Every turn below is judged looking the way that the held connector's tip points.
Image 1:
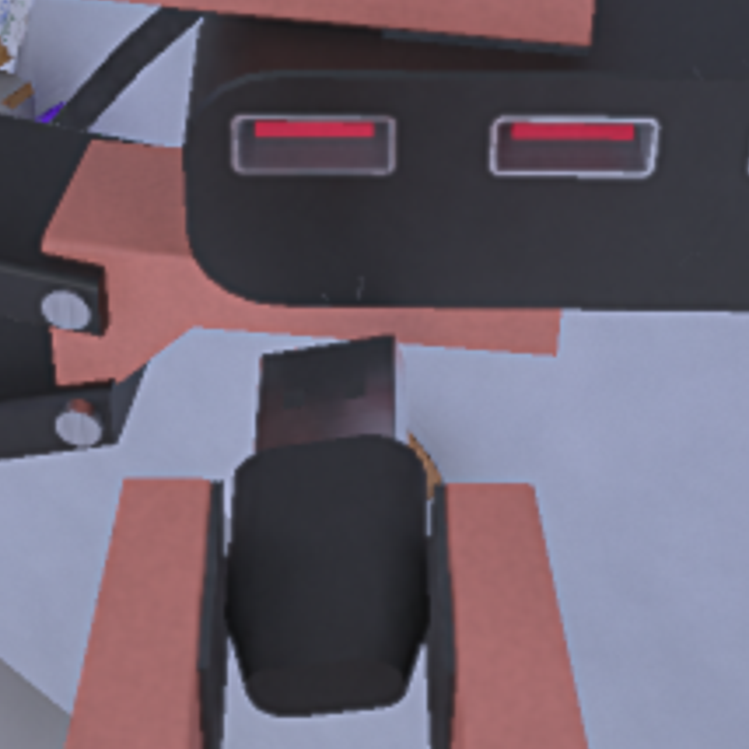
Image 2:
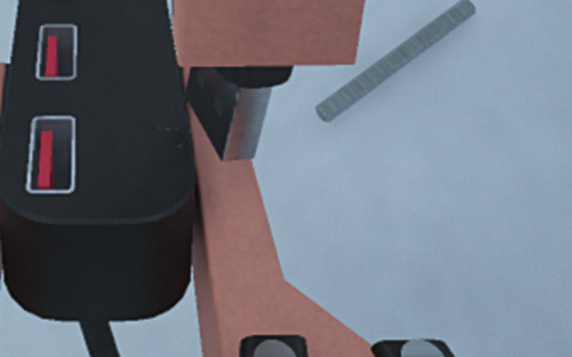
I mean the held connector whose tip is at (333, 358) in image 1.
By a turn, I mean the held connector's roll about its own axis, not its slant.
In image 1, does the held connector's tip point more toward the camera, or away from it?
Away
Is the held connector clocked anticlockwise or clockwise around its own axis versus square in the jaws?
Anticlockwise
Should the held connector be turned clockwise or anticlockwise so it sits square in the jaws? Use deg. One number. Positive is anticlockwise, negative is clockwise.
-16
